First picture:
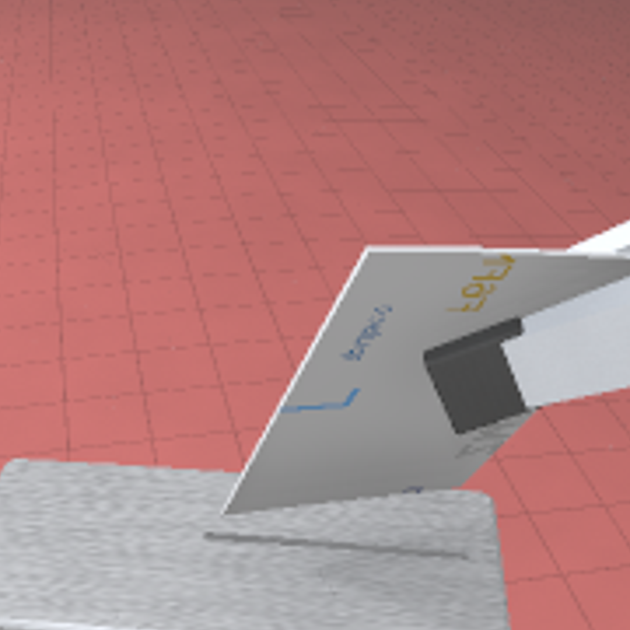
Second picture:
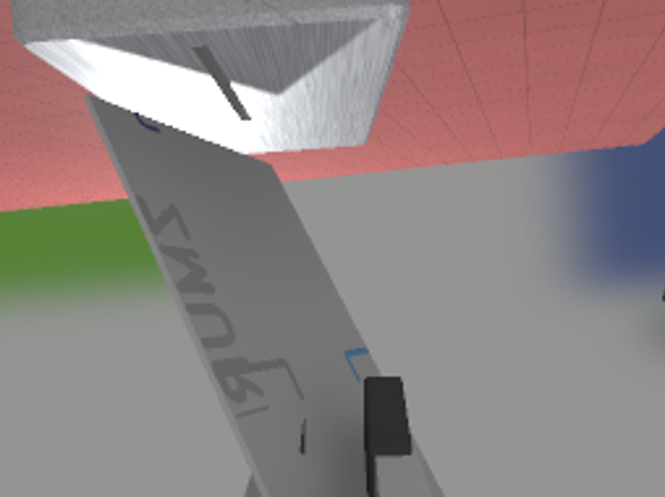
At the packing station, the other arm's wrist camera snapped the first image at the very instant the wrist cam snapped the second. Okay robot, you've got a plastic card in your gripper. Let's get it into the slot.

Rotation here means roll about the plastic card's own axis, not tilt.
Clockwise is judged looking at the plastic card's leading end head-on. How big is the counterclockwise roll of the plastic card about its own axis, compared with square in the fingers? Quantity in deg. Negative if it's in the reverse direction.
-26

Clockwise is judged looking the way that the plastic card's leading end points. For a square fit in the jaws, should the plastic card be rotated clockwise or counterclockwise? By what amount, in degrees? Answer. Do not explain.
clockwise, 26 degrees

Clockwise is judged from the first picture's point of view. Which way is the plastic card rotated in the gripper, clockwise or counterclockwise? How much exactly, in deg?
counterclockwise, 26 degrees

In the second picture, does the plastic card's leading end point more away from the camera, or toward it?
away

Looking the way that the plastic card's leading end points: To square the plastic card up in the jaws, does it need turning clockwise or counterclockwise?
clockwise
